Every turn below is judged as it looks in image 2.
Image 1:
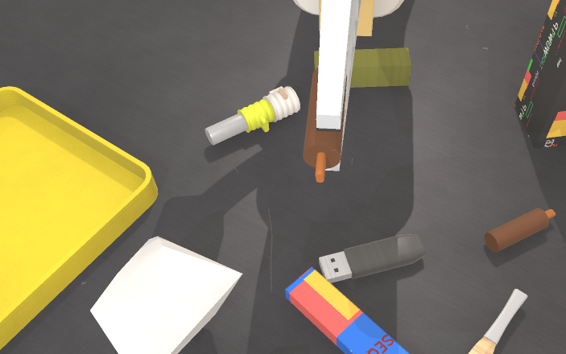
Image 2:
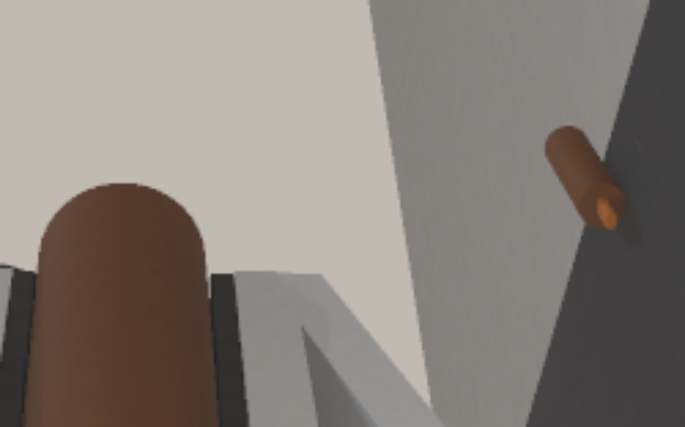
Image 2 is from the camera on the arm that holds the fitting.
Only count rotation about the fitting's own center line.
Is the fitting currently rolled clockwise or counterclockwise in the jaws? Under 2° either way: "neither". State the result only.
Clockwise
